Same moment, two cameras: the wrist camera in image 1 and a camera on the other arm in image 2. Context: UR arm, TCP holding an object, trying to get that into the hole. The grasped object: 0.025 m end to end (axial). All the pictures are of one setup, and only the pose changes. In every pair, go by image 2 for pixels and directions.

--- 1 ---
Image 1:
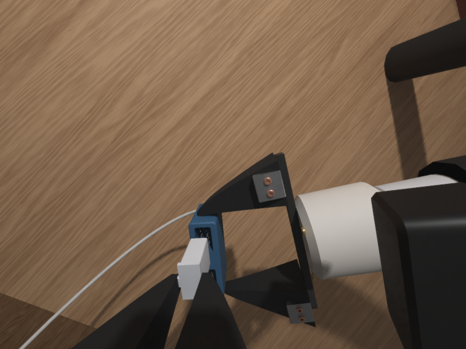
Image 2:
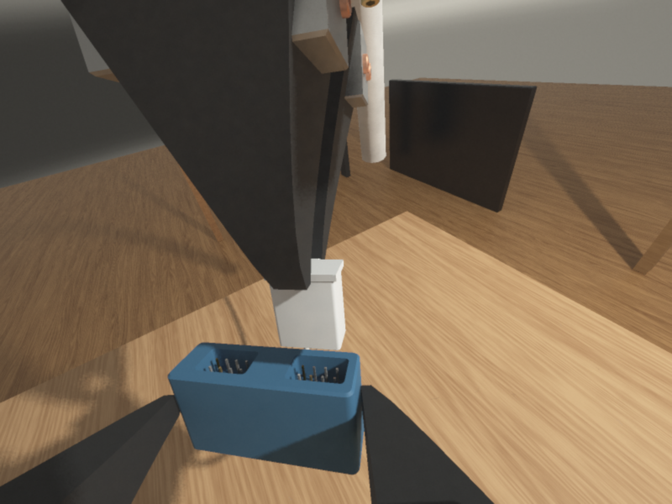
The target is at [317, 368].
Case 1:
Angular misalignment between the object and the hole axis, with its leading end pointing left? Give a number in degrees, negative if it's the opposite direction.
0

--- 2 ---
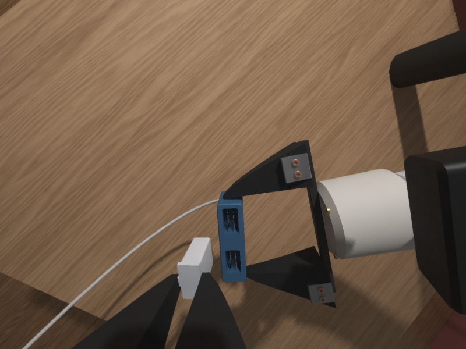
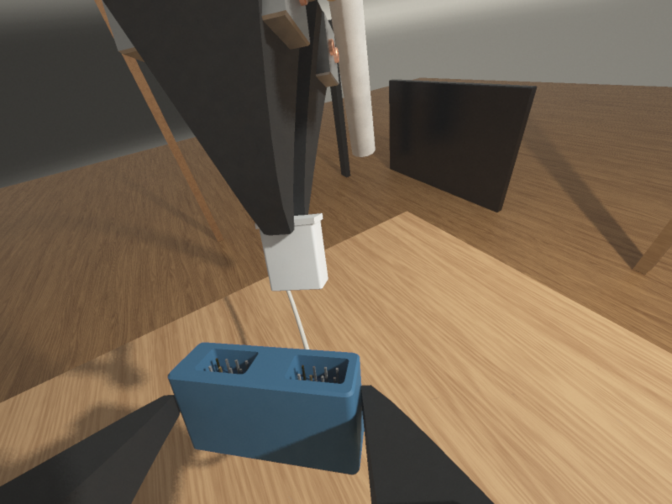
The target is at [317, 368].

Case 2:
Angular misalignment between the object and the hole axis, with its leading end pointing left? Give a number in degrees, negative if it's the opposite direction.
-1

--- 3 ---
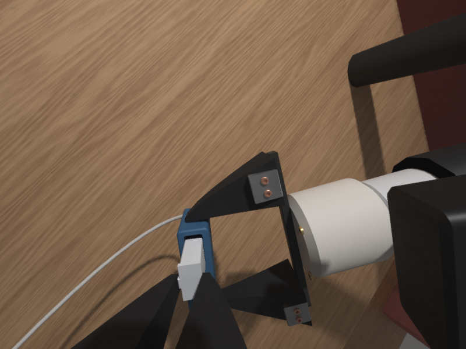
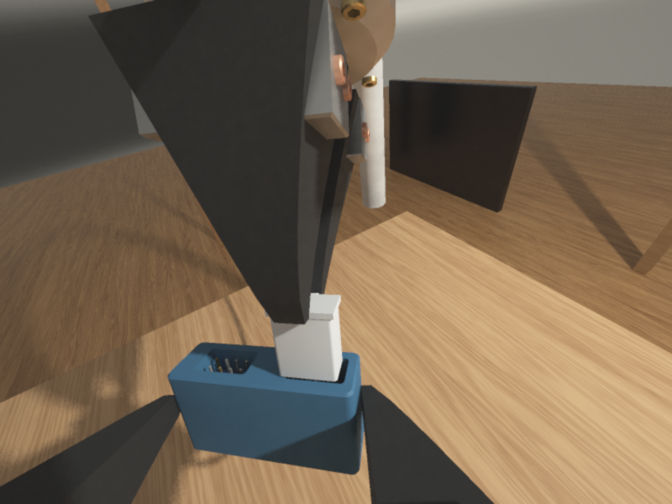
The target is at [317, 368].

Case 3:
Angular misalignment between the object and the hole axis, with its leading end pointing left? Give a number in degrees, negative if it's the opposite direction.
0

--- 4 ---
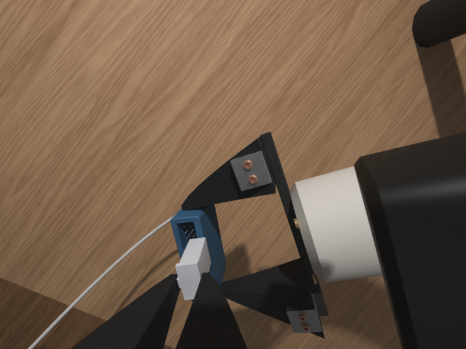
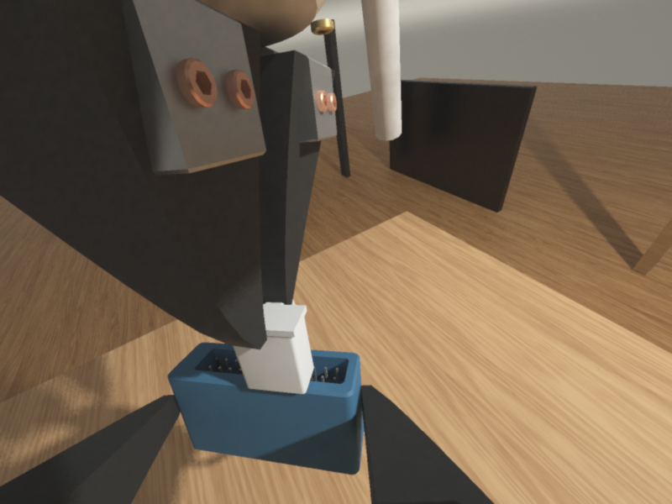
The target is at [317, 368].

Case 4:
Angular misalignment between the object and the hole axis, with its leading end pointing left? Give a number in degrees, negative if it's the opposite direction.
-3

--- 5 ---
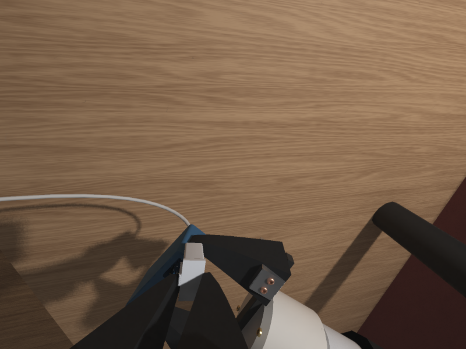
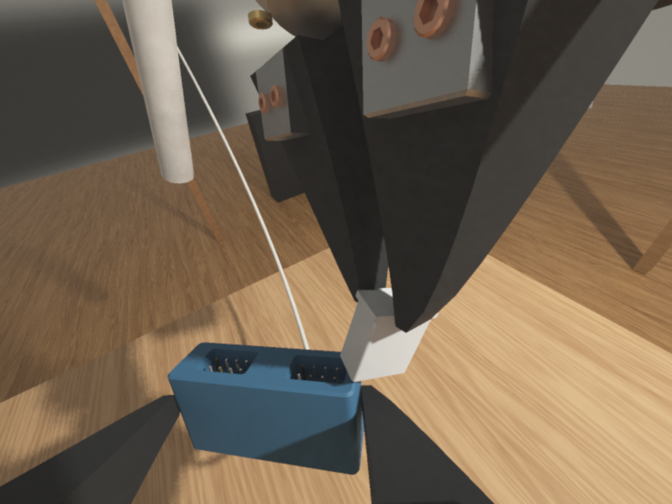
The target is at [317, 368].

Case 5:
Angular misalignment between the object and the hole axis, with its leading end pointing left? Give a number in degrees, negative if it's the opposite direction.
18

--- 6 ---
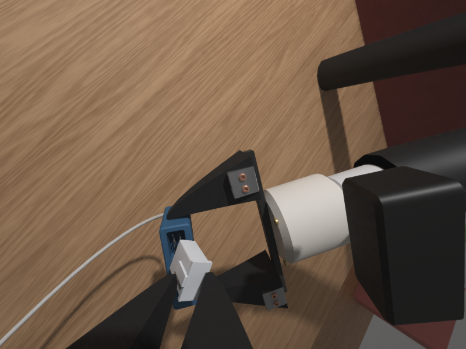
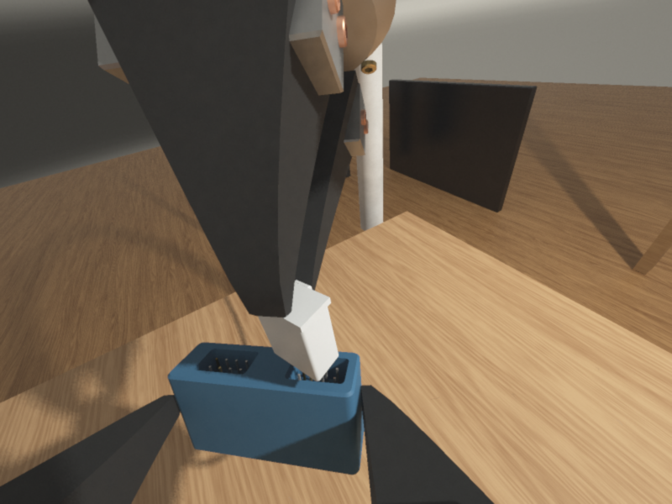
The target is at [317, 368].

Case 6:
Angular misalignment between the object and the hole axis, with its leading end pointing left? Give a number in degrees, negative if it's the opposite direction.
-6
